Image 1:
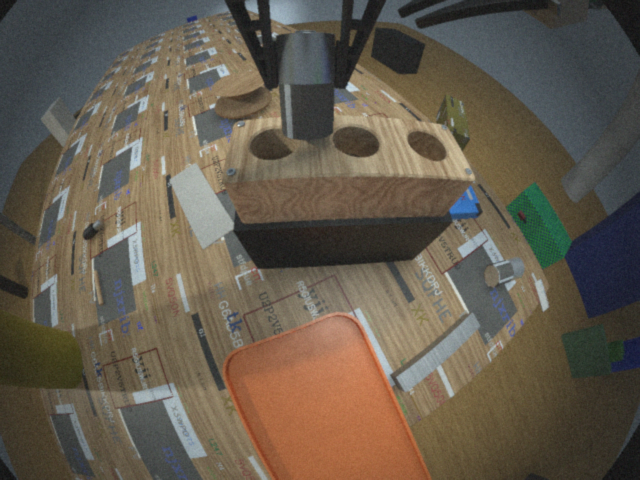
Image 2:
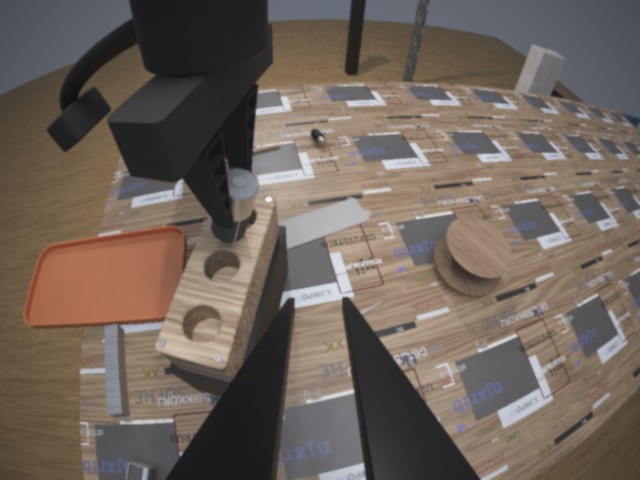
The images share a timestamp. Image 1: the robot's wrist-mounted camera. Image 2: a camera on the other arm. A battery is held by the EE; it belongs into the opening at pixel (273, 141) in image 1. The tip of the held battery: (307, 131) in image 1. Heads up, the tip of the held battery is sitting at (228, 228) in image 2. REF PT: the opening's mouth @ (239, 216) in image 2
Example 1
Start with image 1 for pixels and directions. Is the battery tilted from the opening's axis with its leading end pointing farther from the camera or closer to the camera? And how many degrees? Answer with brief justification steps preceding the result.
If it were straight, the battery would be seen about 51° from end-on
It's seen about 69° from end-on
Its rear end leans 69 - 51 = 18° farther from the camera, so its leading end points closer to the camera
=> closer, 18 deg

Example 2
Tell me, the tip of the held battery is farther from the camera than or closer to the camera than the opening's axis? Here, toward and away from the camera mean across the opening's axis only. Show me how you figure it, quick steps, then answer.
Image 1: leading end at (307, 131), opening at (273, 141)
Image 2: leading end at (228, 228), opening at (239, 216)
Let g be the gap along the axis, d the offset away from image 1's camera, and s the offset to the right in image 1
s ≈ 18.2 mm
In image 1 it looks 2.8 mm out along the axis: 0.76 g + 0.65 d - 0.06 s = 2.8
In image 2 it looks -10.1 mm across the axis (right is positive): 0.91 d - 0.41 s = -10.1
Solving: g = 7.6 mm, d = -2.9 mm
=> closer

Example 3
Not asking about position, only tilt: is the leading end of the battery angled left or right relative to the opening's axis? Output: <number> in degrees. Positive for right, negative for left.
-1
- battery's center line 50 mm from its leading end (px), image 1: (305, 33)
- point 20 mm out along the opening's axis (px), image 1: (269, 111)
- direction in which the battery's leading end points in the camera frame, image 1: [0.02, 0.67, 0.74]
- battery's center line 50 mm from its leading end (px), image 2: (238, 182)
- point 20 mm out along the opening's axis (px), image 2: (236, 198)
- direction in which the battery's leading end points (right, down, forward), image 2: [-0.34, 0.52, 0.78]
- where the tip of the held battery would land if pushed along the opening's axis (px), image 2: (230, 234)
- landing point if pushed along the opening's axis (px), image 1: (307, 141)
